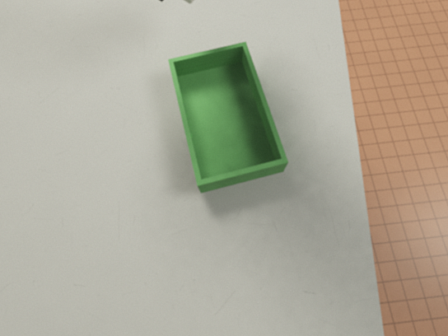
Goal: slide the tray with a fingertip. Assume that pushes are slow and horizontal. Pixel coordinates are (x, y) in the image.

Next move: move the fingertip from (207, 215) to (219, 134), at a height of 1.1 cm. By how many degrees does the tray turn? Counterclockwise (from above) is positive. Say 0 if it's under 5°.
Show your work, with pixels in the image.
In the image, it goes mostly up.
The center of mass is at (224, 116).
The push's line passes through the center of mass.
Pushing up, through the center of mass, slides it with almost no turn.
Answer: 0
